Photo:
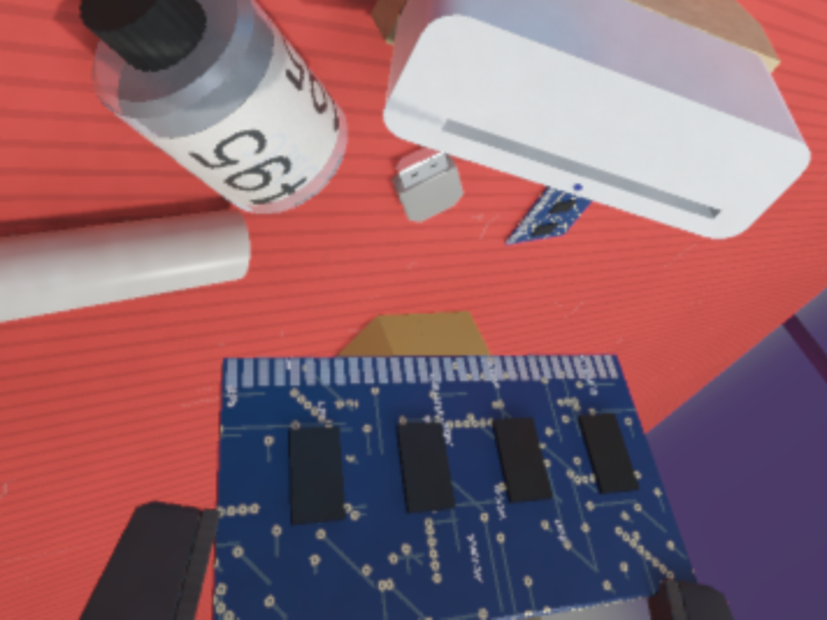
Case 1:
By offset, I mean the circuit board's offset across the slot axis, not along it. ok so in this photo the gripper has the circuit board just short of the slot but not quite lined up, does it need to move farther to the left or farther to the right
farther to the right

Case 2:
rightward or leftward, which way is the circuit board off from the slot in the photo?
leftward

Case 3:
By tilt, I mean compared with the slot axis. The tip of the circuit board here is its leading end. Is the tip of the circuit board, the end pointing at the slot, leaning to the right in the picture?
No

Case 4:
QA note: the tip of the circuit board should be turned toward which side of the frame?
Right

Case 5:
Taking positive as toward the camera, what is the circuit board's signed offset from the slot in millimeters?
+10.4 mm

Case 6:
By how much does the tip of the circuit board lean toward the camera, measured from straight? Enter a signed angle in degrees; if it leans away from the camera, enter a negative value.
7.0°

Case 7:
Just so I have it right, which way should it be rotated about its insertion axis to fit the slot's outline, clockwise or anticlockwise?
Clockwise

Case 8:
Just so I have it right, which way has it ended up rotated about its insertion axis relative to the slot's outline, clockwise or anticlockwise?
Anticlockwise

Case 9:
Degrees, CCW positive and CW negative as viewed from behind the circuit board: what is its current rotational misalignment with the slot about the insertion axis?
2.4°
